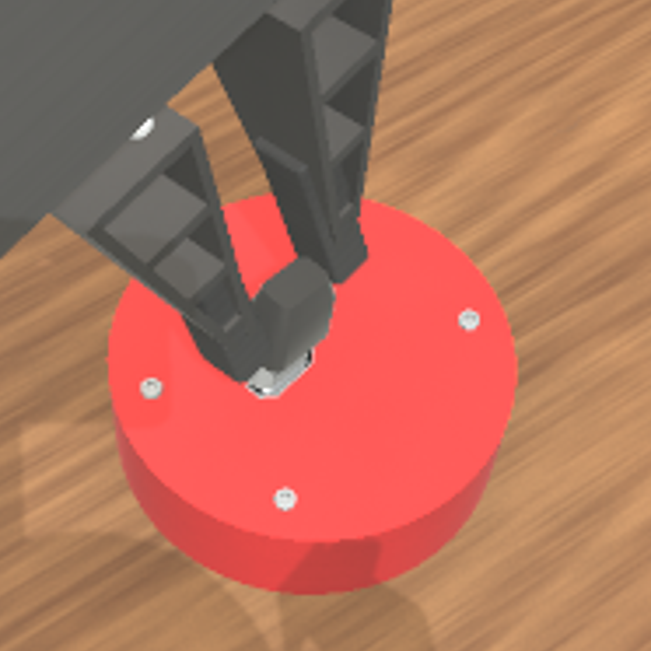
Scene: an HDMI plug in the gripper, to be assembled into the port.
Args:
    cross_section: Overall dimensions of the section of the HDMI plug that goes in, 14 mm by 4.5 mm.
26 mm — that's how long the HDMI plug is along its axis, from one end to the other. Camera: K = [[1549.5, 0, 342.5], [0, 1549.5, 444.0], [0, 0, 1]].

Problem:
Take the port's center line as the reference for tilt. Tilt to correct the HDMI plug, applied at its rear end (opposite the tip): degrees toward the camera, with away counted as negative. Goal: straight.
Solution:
5°
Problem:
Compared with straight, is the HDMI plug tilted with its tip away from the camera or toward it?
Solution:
It's tilted with its tip toward the camera.
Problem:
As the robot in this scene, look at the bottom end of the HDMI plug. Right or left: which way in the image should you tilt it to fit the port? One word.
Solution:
right
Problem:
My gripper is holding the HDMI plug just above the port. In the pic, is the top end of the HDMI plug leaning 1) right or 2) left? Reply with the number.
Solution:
1
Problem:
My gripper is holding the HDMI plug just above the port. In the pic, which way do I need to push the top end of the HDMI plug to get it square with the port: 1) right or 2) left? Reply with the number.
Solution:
2
